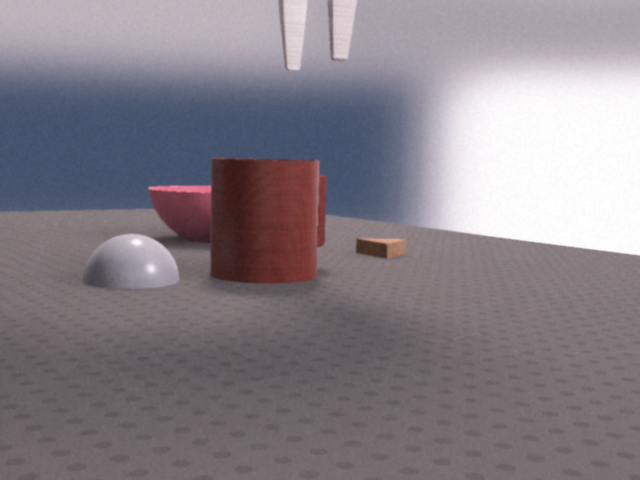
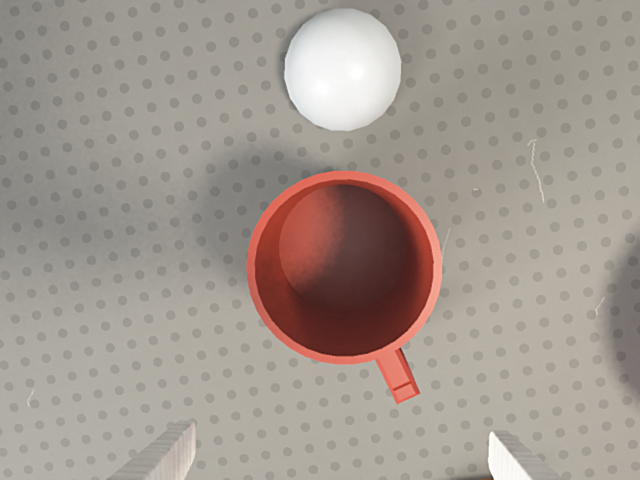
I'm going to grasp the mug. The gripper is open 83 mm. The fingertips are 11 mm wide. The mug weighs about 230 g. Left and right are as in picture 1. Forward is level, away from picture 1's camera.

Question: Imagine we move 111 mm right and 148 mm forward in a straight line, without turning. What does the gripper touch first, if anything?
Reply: Nothing
